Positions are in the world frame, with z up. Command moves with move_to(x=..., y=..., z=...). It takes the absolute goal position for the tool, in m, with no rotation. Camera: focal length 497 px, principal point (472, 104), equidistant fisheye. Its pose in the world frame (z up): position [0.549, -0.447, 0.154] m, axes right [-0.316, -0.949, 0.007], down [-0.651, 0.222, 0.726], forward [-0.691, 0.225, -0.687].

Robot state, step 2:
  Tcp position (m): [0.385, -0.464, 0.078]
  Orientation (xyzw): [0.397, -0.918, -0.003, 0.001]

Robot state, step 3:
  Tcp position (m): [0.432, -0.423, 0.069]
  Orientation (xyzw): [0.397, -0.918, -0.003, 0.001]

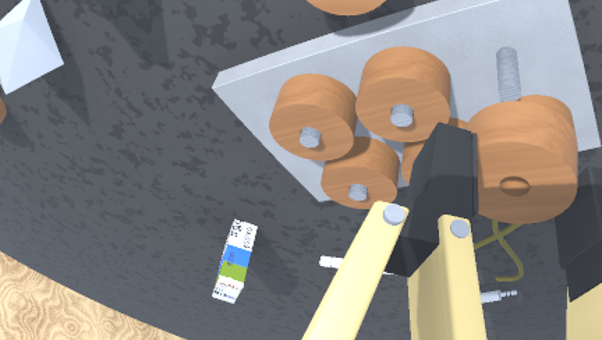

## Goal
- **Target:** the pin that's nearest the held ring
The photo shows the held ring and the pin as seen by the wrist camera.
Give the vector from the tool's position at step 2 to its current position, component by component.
[0.047, 0.041, -0.009]

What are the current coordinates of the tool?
[0.432, -0.423, 0.069]

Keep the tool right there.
move_to(x=0.432, y=-0.423, z=0.069)
